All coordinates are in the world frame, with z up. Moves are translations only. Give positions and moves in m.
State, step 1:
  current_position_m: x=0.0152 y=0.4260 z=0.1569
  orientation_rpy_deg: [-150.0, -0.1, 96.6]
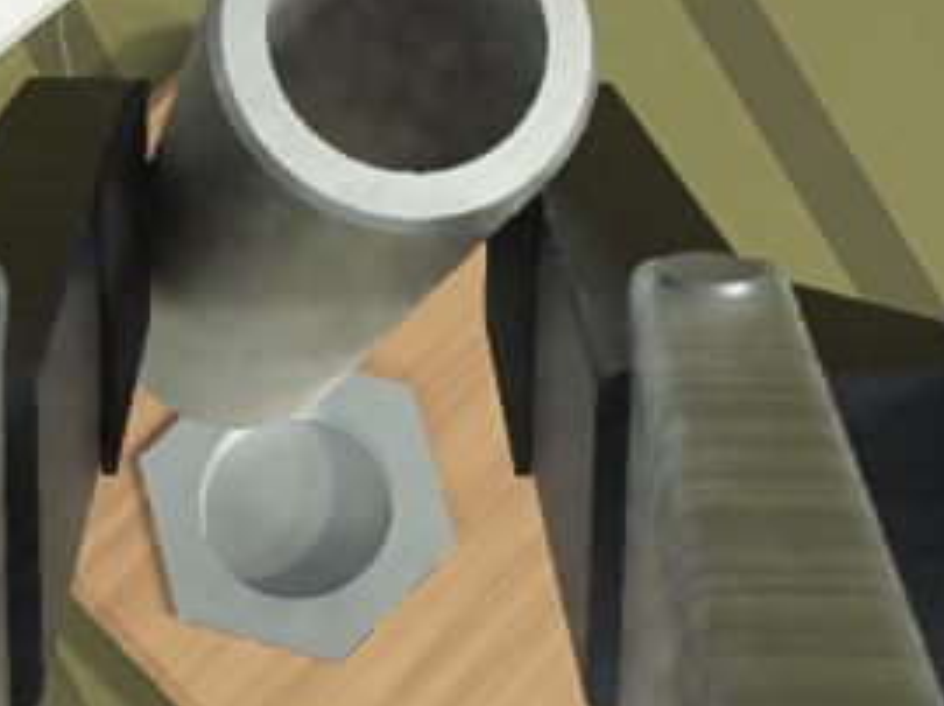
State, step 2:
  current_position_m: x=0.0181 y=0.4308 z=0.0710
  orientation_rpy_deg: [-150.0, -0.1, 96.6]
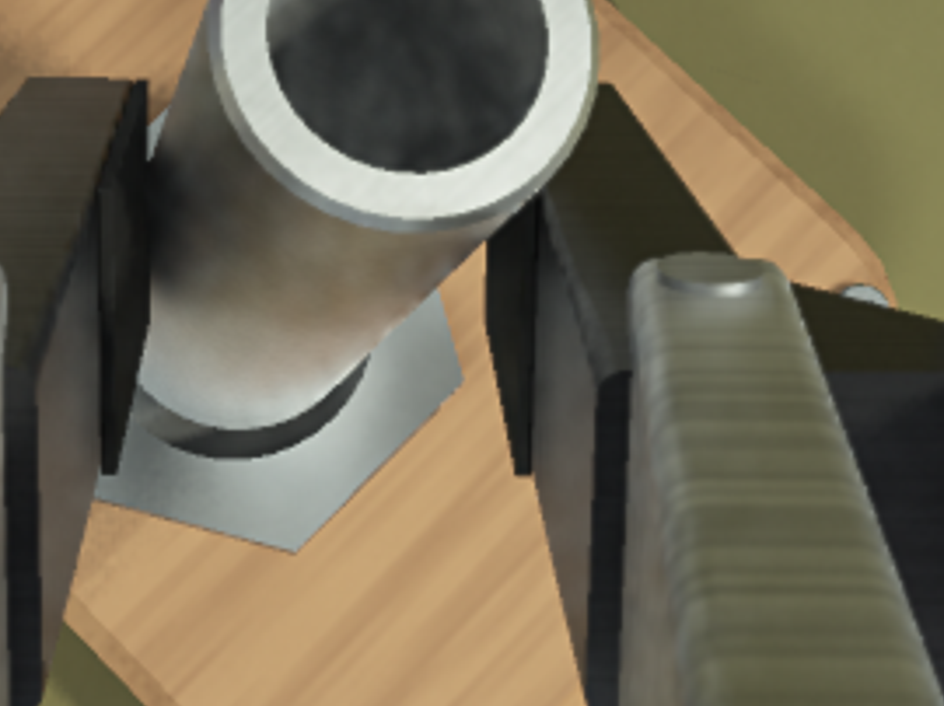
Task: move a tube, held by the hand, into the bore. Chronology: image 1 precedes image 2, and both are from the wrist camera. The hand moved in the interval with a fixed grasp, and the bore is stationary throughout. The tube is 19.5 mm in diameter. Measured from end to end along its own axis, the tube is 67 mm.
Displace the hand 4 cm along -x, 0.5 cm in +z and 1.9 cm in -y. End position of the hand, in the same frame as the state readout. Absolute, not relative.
x=-0.0219 y=0.4118 z=0.0760
